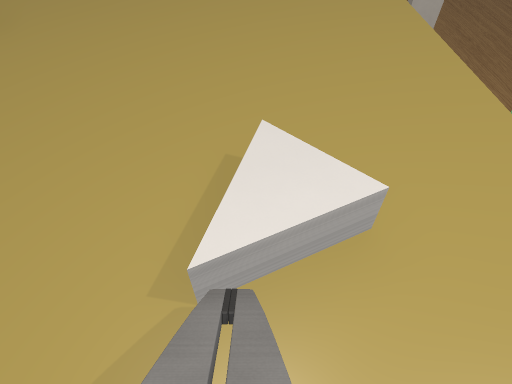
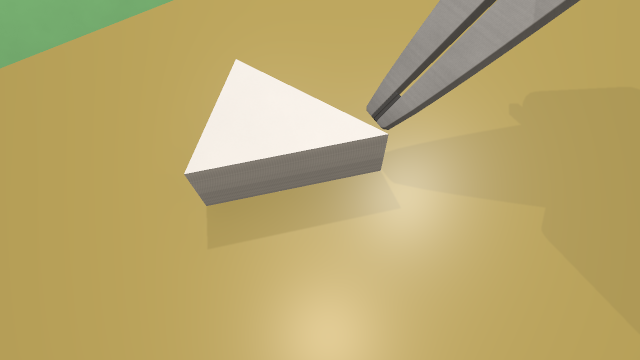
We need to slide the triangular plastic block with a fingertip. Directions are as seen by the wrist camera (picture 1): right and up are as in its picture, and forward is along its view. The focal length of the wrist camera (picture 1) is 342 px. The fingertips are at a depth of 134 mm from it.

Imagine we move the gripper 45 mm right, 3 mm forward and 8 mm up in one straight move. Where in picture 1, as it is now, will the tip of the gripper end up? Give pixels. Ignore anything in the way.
[345, 271]

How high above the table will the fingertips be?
26 mm

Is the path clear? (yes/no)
yes

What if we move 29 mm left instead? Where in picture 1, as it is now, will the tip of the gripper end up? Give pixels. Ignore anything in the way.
[158, 293]
